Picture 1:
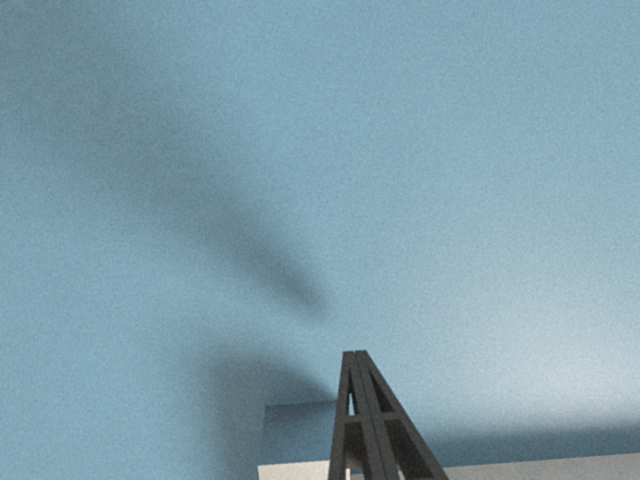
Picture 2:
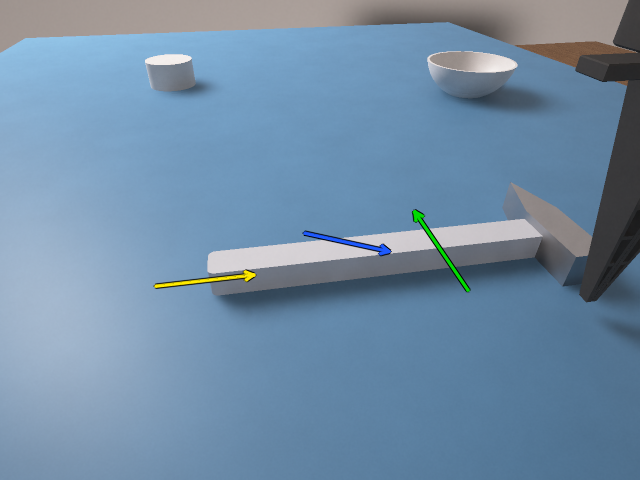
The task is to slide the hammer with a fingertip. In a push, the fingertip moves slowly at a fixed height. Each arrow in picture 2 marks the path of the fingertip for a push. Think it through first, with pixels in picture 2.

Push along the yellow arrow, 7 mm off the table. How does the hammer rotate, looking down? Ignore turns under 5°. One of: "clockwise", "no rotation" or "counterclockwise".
Center of mass: [527, 237]
Path: [155, 286] to [253, 274]
The line of the push goes through the center of mass.
That leaves almost no lever to turn it.
Answer: no rotation
